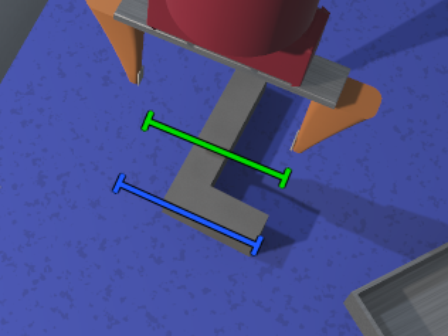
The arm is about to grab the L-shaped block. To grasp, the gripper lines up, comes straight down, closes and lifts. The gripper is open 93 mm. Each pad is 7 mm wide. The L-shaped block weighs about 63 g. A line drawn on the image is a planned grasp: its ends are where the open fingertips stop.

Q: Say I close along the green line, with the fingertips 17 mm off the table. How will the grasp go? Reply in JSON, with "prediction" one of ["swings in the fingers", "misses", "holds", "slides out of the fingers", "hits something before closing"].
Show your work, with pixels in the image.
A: Open fingertips: [147, 120] and [285, 178]
Way in: clear.
The fingers overlap it by 5 mm from their tips.
Width at the pads: 21 mm
Once gripped, the pads press on it head-on.
Weight: about 63 g
Center of mass: [220, 162], 9 mm horizontally from the middle of where it's gripped
The pads can hold that.
Answer: {"prediction": "holds"}
